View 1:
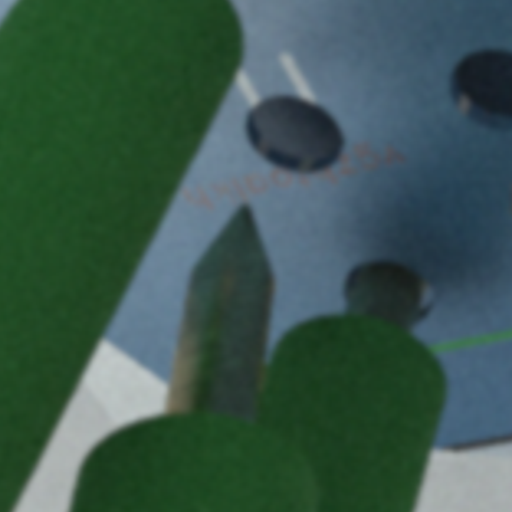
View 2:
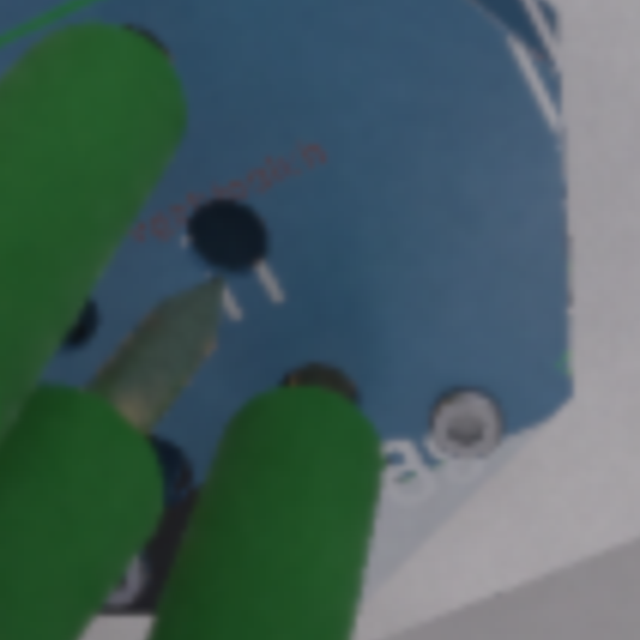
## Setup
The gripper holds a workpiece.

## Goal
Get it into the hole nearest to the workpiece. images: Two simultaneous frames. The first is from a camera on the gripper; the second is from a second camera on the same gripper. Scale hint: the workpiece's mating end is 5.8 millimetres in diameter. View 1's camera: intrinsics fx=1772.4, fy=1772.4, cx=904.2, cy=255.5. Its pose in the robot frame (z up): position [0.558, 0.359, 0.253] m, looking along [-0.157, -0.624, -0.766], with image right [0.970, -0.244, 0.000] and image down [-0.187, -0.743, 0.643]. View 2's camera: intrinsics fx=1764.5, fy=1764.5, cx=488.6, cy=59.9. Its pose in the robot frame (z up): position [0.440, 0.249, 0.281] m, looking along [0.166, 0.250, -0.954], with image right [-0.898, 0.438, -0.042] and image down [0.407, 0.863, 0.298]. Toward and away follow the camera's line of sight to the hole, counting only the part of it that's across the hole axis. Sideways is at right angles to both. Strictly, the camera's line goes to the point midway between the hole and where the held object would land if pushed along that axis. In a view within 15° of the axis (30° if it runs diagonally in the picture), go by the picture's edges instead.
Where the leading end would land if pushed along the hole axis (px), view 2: (240, 236)
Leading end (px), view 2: (220, 280)
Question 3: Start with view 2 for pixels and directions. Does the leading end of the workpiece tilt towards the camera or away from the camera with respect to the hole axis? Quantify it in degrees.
6° towards
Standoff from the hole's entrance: 9.1 mm
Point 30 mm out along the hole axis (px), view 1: (174, 405)
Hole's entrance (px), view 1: (294, 135)
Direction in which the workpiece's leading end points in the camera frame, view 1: [-0.18, -0.63, 0.76]
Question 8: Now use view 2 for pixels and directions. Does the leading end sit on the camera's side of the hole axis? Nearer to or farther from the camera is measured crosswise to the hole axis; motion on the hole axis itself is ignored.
Yes
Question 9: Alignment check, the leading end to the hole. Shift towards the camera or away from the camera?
Away
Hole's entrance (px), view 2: (226, 239)
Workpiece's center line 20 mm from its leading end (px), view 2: (120, 405)
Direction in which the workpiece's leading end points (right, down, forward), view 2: [0.22, -0.33, 0.92]
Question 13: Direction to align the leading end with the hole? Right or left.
Left
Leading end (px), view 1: (245, 207)
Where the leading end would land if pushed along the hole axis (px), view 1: (278, 135)
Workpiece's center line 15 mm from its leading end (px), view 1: (223, 341)
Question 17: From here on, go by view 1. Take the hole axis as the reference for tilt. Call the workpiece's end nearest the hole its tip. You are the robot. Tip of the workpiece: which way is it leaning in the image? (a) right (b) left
b
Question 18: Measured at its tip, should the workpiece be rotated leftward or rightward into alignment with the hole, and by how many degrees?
Rightward, 9°
